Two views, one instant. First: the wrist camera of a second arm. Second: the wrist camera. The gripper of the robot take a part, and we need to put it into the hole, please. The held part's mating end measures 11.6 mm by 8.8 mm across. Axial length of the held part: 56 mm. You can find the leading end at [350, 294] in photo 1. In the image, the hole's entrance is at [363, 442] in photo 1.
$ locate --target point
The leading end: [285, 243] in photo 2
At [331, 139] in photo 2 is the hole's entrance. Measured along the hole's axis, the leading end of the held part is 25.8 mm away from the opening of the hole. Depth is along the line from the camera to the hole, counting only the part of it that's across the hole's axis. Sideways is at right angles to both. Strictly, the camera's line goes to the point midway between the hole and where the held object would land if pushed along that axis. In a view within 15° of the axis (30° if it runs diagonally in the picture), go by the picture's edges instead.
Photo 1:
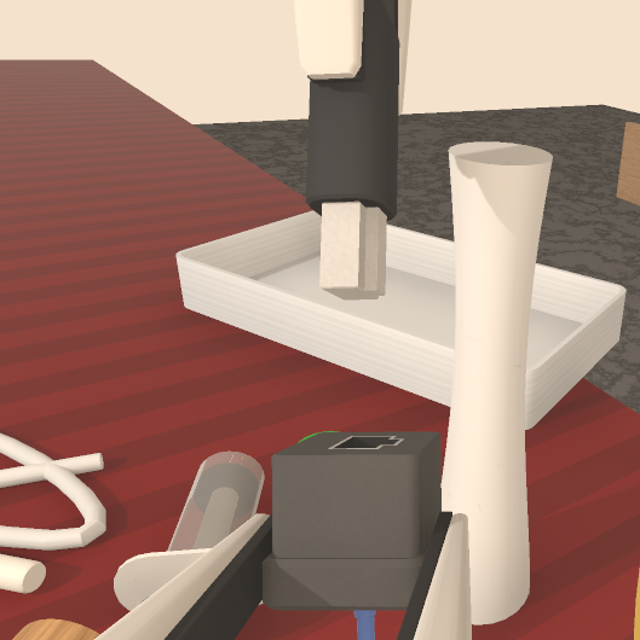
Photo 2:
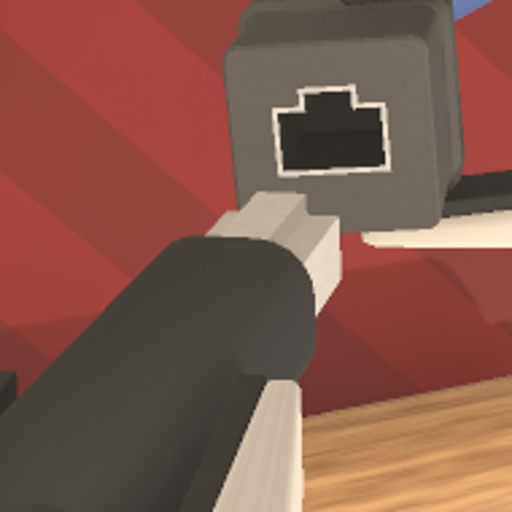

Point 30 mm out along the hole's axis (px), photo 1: [362, 269]
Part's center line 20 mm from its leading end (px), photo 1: [353, 184]
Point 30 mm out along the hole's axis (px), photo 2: [288, 234]
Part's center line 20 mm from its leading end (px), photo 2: [215, 331]
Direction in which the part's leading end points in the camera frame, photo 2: [0.18, -0.18, 0.97]
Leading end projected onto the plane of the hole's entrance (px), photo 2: [322, 161]
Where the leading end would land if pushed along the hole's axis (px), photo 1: [351, 441]
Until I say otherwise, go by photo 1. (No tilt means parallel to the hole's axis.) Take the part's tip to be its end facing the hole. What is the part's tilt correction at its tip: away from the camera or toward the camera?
The tip needs 8° away from the camera.
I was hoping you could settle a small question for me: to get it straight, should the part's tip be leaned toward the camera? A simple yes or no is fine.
No
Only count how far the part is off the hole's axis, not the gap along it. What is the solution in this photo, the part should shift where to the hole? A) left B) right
B
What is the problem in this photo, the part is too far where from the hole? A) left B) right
A
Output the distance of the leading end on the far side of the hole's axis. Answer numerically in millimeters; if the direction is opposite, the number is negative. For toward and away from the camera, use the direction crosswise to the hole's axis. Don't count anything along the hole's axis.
+1.9
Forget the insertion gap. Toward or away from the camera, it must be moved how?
Toward the camera
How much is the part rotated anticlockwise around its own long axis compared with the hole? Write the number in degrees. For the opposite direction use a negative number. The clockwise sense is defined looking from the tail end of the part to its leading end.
-3
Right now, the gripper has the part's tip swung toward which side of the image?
Left
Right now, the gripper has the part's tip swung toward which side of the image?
Left
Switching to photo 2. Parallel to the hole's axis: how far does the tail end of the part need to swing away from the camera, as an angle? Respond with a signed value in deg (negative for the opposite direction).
-4
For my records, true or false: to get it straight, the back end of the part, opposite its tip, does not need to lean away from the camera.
True
